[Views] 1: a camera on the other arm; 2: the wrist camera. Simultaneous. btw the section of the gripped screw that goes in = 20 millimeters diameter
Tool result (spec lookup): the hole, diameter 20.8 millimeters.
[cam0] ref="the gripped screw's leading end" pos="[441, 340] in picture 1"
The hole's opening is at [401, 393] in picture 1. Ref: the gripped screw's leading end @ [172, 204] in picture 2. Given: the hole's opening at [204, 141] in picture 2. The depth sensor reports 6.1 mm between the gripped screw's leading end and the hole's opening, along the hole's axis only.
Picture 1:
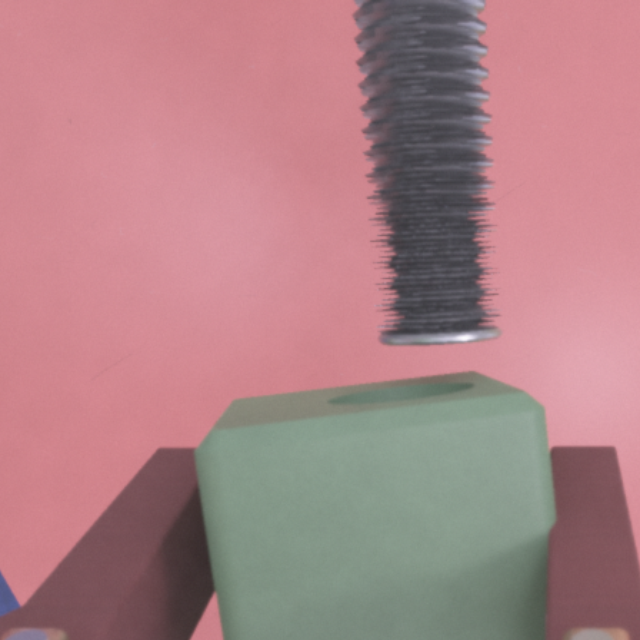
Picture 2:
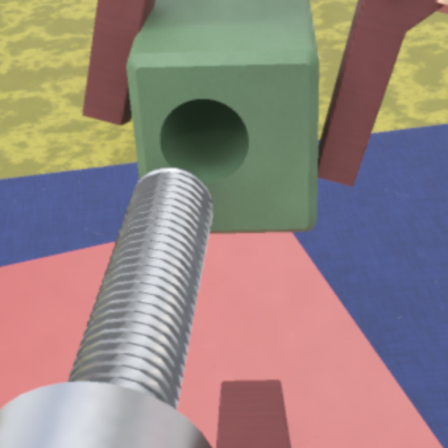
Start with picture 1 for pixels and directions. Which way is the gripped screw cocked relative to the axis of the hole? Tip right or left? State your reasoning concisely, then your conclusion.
Tip at [441, 340]
30 mm back along its center line: [428, 139]
If it were straight, that would be at [418, 140]
The difference has a component of 10.0 px right
At about 6.71 px/mm, that's 10.0 / 6.71 = 1.5 mm
Its rear end leans asin(1.5 / 30) = 3° that way, so its tip points left
=> Left
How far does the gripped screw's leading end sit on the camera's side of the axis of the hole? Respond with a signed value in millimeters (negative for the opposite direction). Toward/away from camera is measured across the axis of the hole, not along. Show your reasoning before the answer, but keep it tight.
Picture 1: tip at [441, 340], hole at [401, 393]
Picture 2: tip at [172, 204], hole at [204, 141]
Let g be the gap along the axis, d the offset away from picture 1's camera, and s the offset to the right in picture 1
s ≈ 6.6 mm
In picture 1 it looks 7.4 mm out along the axis: 1.0 g + 0.1 d = 7.4
In picture 2 it looks 15.2 mm out along the axis: 0.42 g + 0.91 d + 0.04 s = 15.2
Solving: g = 6.0 mm, d = 13.6 mm
=> -13.6
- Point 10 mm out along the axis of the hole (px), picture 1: [393, 322]
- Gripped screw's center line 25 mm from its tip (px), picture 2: [158, 257]
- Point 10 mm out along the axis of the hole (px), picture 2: [202, 160]
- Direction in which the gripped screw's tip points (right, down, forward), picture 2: [0.04, -0.60, 0.80]
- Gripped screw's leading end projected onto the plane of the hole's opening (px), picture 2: [174, 192]
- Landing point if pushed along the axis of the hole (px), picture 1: [445, 379]
